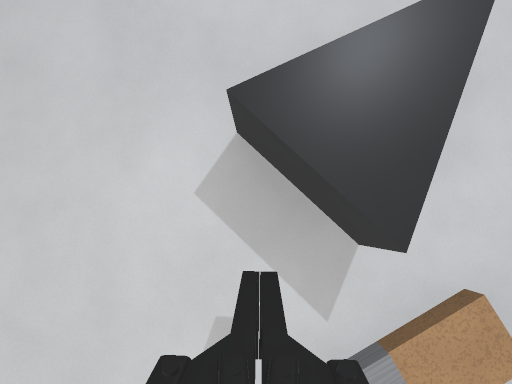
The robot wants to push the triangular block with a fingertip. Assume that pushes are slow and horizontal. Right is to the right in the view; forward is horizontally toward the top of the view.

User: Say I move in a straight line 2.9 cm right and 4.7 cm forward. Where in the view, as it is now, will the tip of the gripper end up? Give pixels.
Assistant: (338, 155)

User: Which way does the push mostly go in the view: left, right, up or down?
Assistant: up

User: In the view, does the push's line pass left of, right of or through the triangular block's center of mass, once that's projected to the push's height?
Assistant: Through it

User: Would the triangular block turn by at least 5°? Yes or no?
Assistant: No
